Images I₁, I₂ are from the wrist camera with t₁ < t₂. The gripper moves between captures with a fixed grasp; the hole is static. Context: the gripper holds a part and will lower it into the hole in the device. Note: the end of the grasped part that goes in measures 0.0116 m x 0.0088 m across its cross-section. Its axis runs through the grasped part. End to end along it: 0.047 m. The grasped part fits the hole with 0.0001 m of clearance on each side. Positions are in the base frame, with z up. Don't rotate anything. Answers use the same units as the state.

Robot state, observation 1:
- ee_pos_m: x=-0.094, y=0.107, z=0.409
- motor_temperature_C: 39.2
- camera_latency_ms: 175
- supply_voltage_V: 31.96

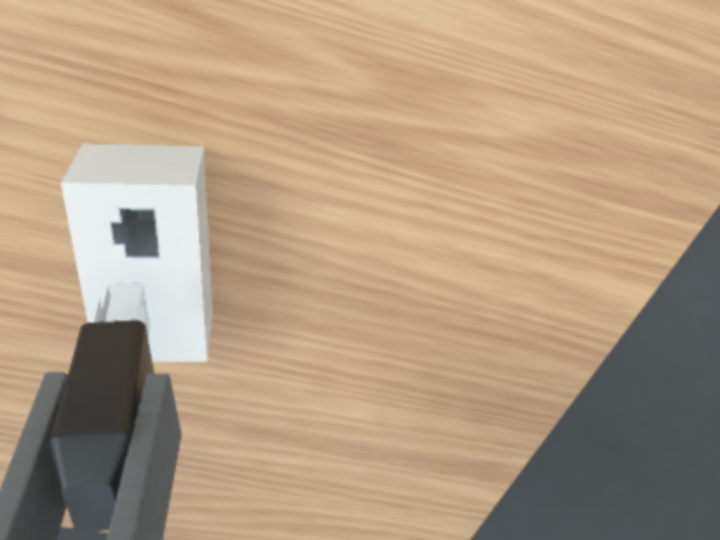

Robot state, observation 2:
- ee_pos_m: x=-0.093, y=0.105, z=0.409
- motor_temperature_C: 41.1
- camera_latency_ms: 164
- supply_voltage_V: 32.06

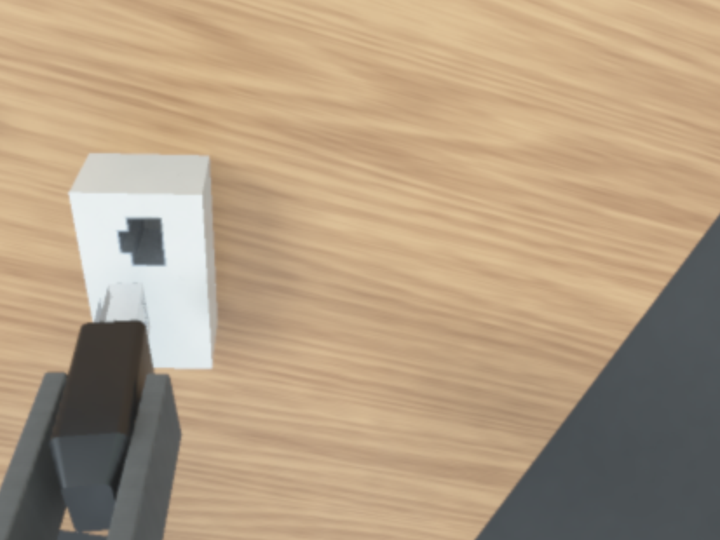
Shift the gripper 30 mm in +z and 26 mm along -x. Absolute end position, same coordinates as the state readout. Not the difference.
x=-0.119, y=0.105, z=0.439
